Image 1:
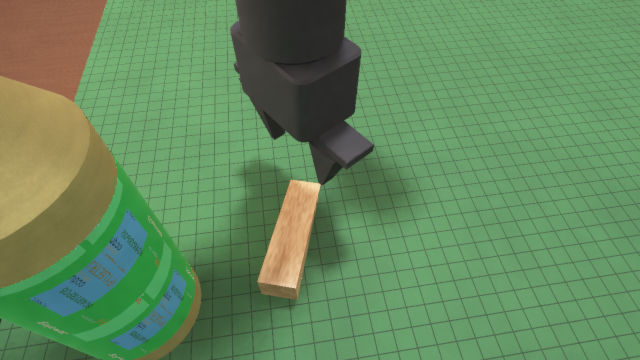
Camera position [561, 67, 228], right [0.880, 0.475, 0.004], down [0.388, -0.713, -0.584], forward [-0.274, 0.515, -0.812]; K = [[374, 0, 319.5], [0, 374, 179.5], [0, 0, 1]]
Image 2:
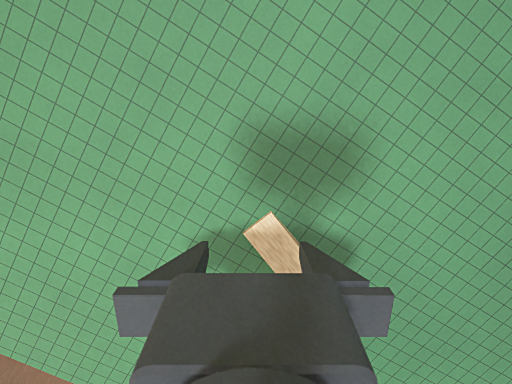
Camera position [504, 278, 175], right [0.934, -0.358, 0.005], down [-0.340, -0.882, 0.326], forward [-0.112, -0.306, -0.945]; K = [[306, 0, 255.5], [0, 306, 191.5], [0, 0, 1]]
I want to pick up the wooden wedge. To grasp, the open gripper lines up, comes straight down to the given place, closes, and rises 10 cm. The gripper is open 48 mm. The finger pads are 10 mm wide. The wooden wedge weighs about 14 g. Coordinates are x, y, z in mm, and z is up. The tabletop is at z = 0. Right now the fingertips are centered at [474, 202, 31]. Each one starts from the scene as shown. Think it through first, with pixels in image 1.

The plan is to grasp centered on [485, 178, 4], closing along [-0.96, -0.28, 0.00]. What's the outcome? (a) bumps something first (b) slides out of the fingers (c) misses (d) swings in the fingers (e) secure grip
Open fingertips: [265, 204] and [332, 217]
Their height above the table: 4 mm
Way in: clear.
The fingers overlap it by 5 mm from their tips.
Width at the pads: 22 mm
Once gripped, the pads press on it head-on.
Weight: about 14 g
Center of mass: [289, 244], 27 mm horizontally from the middle of where it's gripped
The pads can hold that.
Answer: e

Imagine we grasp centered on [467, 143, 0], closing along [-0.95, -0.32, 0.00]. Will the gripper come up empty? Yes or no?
Open fingertips: [215, 237] and [284, 248]
Their height above the table: 0 mm
Way in: a finger hits the wooden wedge at [281, 243].
Answer: Yes

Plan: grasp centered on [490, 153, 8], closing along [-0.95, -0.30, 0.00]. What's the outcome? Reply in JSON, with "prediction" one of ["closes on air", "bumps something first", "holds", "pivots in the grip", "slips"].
Open fingertips: [249, 234] and [321, 247]
Their height above the table: 8 mm
Way in: clear.
The fingers overlap it by 7 mm from their tips.
Width at the pads: 22 mm
Once gripped, the pads press on it head-on.
Weight: about 14 g
Center of mass: [289, 244], 2 mm horizontally from the middle of where it's gripped
The pads can hold that.
Answer: {"prediction": "holds"}

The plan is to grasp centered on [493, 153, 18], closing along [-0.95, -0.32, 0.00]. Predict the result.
Open fingertips: [251, 229] and [326, 240]
Their height above the table: 18 mm
Way in: clear.
Between the pads: nothing. They close 3 mm short of it.
Answer: The fingers miss it, and close on air.

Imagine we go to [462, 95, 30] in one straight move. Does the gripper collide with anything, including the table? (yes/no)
Path of the gripper's tip: [300, 157] to [182, 284]
Height above the table: 31 mm to 30 mm
After 75 mm, the body of the gripper hits the bottle at [92, 126].
Answer: yes

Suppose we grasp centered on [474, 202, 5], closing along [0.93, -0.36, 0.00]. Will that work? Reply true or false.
Open fingertips: [282, 160] and [323, 200]
Their height above the table: 5 mm
Way in: clear.
The fingers overlap it by 1 mm from their tips.
They only catch its edge, so the first finger pushes it aside.
Answer: false
